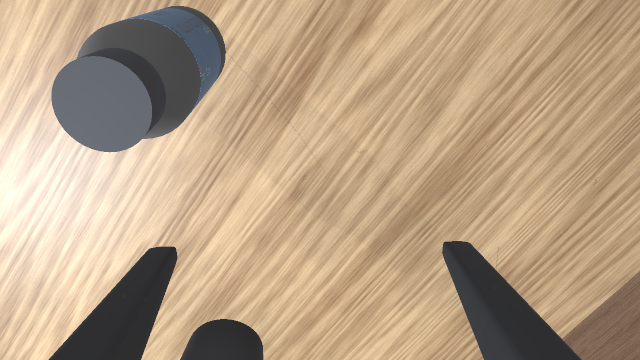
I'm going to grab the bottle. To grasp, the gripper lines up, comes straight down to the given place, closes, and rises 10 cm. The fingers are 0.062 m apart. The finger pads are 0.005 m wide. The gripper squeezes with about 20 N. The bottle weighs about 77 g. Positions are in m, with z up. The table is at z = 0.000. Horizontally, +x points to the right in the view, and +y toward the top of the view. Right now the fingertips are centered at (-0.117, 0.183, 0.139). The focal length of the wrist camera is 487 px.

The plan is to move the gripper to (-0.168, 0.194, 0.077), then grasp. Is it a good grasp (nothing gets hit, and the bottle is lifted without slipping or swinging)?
No.

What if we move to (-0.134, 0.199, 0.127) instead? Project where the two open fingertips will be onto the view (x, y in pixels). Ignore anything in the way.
(113, 171) and (370, 167)

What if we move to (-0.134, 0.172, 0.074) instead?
(177, 184) and (347, 182)

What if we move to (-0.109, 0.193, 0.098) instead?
(235, 154) and (439, 151)

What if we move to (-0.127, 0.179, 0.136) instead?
(141, 264) and (398, 259)

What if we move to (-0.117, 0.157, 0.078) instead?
(225, 226) and (393, 223)

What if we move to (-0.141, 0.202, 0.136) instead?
(60, 176) and (342, 172)

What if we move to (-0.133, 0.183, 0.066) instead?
(182, 147) and (350, 145)
